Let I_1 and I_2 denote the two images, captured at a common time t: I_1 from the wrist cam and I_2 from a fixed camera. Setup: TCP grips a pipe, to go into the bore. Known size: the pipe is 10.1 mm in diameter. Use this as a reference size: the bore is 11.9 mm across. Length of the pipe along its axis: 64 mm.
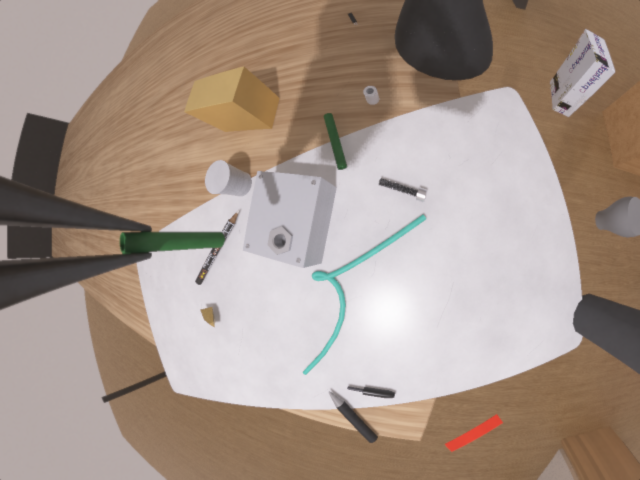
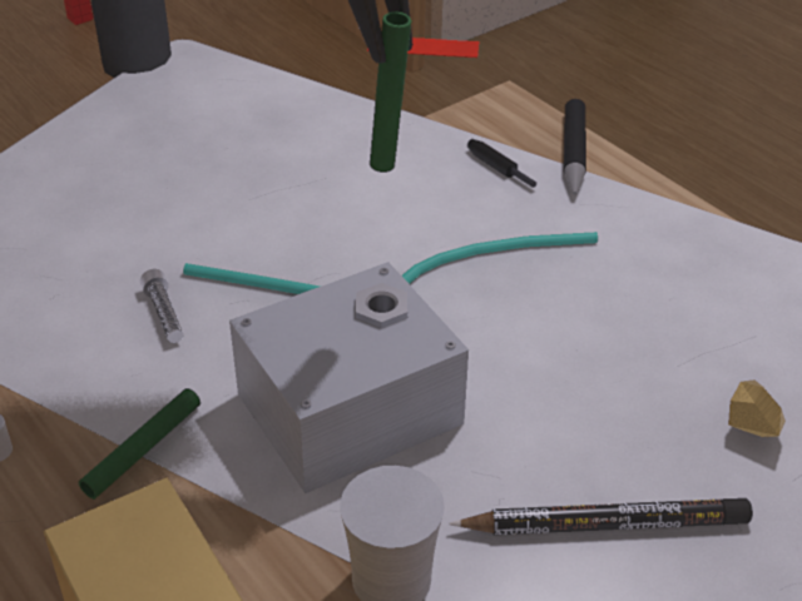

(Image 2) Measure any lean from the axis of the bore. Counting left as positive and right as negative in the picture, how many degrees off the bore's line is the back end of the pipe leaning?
-5°
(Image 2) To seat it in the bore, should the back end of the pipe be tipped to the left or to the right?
left
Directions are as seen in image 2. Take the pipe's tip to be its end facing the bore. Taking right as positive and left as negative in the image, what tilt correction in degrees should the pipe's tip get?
5°
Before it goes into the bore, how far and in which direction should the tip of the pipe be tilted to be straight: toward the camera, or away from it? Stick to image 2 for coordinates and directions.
3° toward the camera
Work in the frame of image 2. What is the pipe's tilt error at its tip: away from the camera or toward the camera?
The tip is off by 3° away from the camera.
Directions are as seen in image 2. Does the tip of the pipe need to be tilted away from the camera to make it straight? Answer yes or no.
no
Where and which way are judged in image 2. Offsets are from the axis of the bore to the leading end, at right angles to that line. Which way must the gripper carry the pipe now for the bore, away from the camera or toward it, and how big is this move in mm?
Away from the camera, 1.6 mm.
